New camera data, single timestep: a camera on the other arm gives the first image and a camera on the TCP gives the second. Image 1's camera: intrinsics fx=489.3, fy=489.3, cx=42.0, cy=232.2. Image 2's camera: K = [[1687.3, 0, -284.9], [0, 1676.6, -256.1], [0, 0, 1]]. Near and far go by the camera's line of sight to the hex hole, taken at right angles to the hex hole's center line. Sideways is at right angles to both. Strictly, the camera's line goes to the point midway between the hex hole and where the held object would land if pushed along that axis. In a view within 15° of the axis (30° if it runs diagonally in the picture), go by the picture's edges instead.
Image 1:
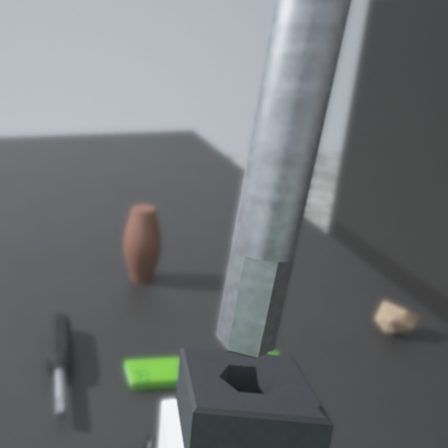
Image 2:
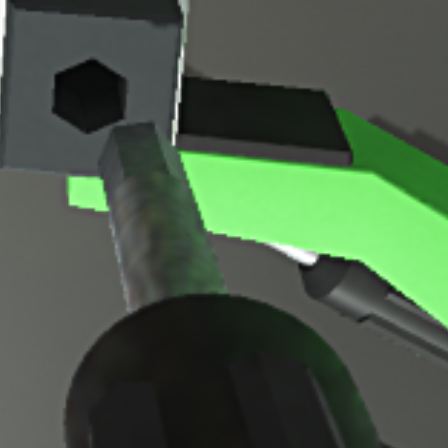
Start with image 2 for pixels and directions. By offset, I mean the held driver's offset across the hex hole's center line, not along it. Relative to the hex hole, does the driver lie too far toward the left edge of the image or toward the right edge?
It lies too far toward the right edge.

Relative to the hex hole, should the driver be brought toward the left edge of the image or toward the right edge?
It should be brought toward the left edge.

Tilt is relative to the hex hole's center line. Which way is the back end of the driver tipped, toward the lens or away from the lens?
Toward the lens

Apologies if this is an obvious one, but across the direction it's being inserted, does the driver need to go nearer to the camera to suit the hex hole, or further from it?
nearer

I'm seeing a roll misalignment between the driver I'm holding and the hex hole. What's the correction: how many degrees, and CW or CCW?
16° CCW
